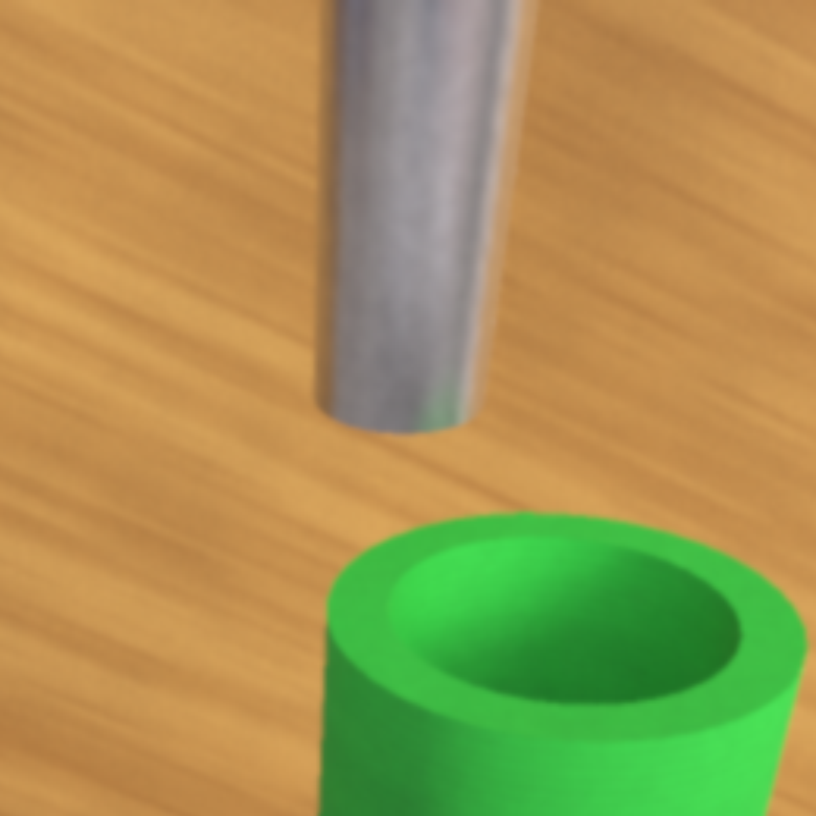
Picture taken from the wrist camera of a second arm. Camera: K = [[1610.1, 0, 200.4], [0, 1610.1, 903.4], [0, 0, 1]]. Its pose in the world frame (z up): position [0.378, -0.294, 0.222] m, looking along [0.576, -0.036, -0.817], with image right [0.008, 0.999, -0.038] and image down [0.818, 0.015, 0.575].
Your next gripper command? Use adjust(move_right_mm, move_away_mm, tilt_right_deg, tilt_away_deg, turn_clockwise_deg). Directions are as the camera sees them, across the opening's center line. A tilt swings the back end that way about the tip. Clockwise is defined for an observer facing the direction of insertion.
adjust(8.4, -3.7, -1, 3, 0)
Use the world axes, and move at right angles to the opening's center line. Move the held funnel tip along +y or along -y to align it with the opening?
+y
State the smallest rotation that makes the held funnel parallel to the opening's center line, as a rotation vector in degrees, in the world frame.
[0, -3, 0]
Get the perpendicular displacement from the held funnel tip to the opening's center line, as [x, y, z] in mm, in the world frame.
[0.3, 7.8, 4.8]
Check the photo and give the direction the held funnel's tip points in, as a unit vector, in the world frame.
[0.99, 0.00, -0.10]
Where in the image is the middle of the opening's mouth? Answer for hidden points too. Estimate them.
(562, 613)
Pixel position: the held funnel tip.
(398, 396)
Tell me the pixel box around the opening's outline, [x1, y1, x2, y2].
[387, 537, 740, 704]
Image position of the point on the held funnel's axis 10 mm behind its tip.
(415, 164)
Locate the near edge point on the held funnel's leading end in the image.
(390, 433)
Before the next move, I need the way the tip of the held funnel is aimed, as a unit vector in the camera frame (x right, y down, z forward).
[0.01, 0.75, 0.66]
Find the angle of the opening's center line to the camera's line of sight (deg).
62.3
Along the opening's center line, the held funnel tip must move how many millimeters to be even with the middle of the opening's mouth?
8 mm
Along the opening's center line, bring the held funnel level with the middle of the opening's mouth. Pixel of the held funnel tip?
(386, 564)
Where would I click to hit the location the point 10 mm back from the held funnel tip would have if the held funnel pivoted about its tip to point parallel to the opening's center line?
(414, 161)
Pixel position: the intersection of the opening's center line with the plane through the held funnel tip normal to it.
(587, 439)
